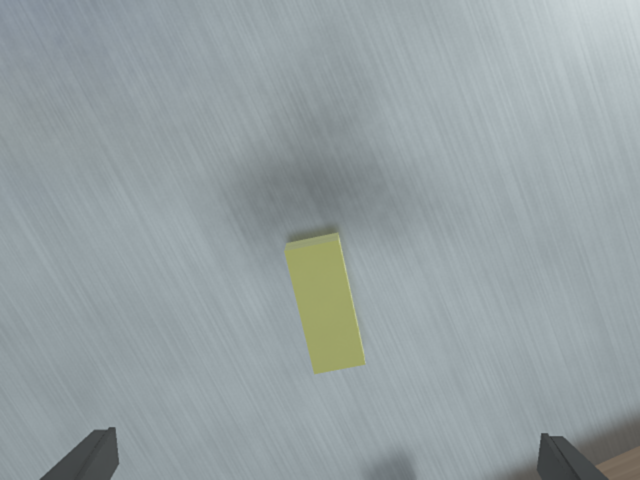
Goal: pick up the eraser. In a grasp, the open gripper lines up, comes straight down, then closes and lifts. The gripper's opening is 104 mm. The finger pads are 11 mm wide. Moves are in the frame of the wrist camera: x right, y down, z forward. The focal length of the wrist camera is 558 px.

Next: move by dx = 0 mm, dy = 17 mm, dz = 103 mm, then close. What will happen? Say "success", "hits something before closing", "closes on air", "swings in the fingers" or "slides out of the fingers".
closes on air

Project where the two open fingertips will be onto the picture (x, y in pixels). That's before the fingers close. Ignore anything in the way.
(203, 395) and (443, 399)

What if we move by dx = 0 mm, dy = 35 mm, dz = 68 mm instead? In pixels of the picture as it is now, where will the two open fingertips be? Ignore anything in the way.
(184, 471) and (466, 475)

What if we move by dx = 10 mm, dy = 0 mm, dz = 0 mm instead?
(157, 444) and (578, 450)

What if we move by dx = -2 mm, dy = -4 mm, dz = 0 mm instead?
(111, 428) and (531, 434)

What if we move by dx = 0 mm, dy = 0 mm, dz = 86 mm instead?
(195, 366) and (454, 370)

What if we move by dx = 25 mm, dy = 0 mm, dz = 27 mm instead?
(235, 412) and (588, 416)

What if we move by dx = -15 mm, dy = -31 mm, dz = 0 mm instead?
(57, 319) and (477, 323)
